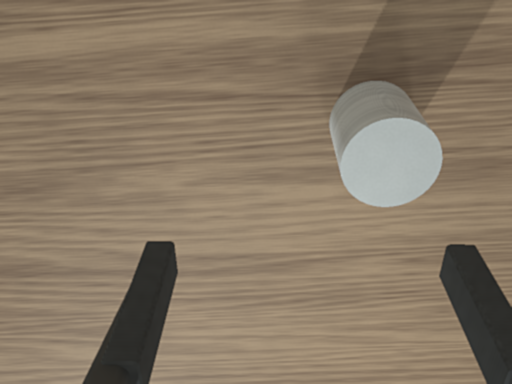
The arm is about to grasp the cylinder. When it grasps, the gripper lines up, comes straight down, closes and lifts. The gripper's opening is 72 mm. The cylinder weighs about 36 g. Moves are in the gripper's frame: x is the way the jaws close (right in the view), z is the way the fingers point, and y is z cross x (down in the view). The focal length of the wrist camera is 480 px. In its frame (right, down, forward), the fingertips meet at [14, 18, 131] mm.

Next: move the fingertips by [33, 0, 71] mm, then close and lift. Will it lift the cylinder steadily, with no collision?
Yes.
